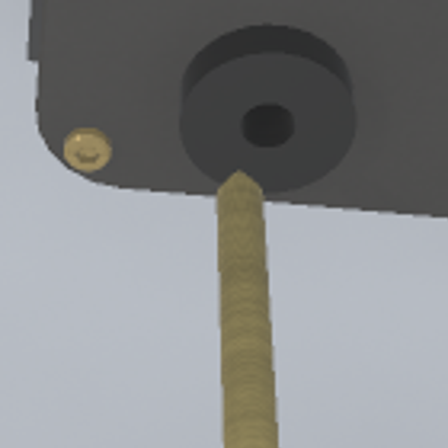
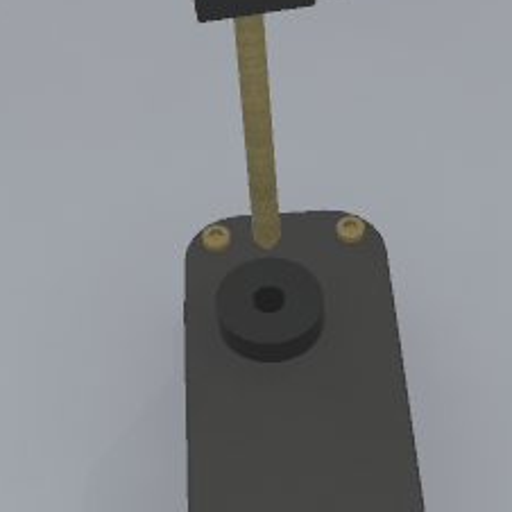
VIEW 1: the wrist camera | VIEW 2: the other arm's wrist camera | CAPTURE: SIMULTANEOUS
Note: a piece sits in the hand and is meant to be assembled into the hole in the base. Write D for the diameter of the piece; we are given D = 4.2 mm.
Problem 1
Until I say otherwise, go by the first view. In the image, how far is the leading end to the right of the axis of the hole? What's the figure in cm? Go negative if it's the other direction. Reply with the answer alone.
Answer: -0.3
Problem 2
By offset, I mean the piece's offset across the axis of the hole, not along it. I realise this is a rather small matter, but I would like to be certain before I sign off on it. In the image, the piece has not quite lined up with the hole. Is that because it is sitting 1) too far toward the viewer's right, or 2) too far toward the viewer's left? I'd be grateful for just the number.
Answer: 2
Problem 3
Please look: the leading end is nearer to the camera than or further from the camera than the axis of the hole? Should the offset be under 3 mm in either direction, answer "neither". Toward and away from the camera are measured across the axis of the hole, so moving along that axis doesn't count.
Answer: neither
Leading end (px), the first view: [238, 178]
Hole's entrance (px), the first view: [268, 126]
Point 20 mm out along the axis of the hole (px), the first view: [278, 268]
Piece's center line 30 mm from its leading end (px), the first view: [250, 427]
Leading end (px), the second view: [267, 245]
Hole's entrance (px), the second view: [269, 299]
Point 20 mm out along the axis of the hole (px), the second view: [261, 212]
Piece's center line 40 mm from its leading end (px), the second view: [251, 55]
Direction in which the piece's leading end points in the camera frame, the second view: [0.10, 0.81, 0.58]
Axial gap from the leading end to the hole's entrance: 0.9 cm
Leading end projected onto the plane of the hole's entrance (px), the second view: [270, 283]
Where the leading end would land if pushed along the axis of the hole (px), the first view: [236, 119]
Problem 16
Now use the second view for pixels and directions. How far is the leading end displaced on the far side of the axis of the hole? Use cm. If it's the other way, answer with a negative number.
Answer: 0.3
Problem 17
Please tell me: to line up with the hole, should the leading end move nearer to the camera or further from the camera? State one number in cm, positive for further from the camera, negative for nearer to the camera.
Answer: -0.3
